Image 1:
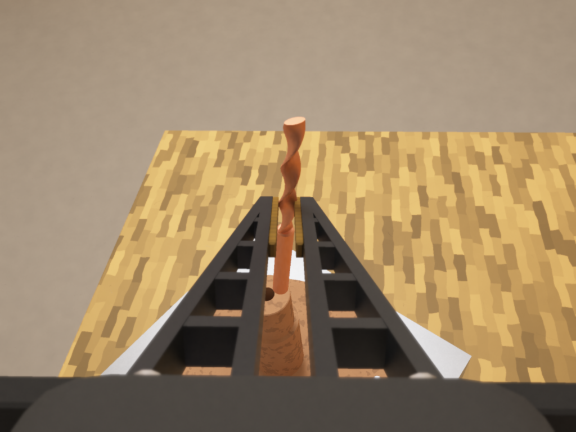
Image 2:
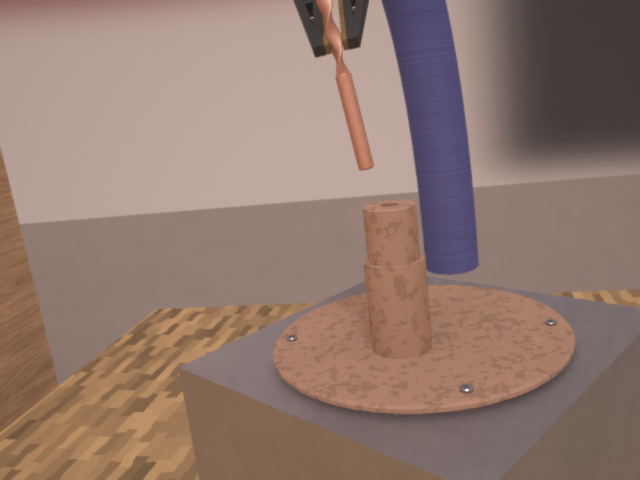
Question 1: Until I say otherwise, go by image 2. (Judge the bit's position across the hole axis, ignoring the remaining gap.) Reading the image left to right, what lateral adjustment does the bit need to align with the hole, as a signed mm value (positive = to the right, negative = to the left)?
+7 mm

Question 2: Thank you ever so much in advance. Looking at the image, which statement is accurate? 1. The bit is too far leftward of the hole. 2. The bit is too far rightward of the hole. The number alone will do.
1

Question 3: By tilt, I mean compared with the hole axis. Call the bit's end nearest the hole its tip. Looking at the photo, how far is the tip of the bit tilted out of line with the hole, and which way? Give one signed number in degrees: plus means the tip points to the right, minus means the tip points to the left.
8°

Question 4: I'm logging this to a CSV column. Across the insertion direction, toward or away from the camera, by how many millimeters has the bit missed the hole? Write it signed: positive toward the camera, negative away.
-7

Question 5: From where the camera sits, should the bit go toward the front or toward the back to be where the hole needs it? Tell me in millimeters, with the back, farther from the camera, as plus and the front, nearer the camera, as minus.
-7 mm

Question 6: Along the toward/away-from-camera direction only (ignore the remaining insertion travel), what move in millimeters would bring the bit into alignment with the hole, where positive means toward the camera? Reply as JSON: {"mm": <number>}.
{"mm": 7}
